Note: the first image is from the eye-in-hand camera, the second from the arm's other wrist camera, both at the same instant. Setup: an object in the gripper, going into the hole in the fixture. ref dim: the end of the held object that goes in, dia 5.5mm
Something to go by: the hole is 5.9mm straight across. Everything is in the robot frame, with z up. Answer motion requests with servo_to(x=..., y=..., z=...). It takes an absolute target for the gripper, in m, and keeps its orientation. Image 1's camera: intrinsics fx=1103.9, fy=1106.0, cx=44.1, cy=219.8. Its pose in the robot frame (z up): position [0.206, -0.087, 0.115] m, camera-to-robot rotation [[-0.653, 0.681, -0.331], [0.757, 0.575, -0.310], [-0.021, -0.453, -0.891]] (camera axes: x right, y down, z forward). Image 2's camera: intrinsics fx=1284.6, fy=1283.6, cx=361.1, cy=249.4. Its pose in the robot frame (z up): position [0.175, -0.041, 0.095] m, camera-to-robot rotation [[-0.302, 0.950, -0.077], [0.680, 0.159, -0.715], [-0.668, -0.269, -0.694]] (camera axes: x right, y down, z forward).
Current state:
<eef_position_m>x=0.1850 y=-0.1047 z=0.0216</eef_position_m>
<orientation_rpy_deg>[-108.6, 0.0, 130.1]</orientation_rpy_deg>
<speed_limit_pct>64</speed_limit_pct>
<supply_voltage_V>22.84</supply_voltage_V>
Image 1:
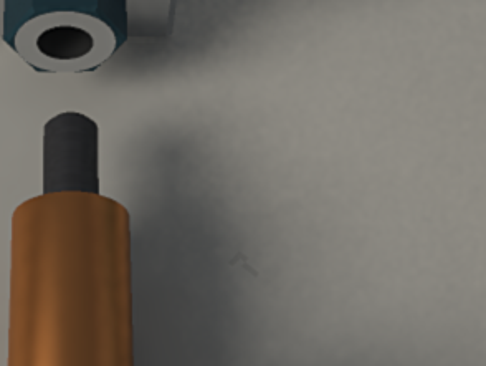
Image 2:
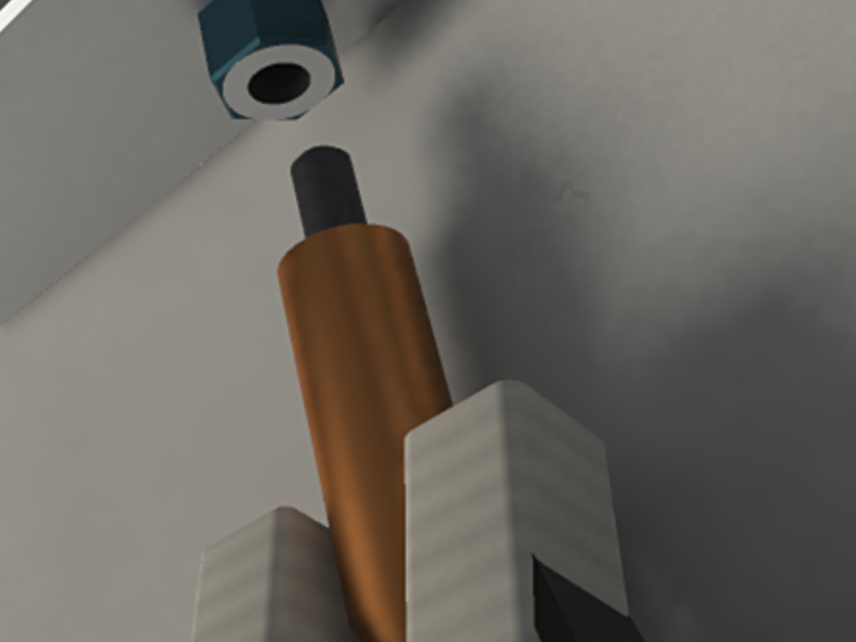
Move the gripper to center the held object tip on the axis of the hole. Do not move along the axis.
servo_to(x=0.1854, y=-0.1052, z=0.0240)
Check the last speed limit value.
64%
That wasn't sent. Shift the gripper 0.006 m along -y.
servo_to(x=0.1850, y=-0.1107, z=0.0216)
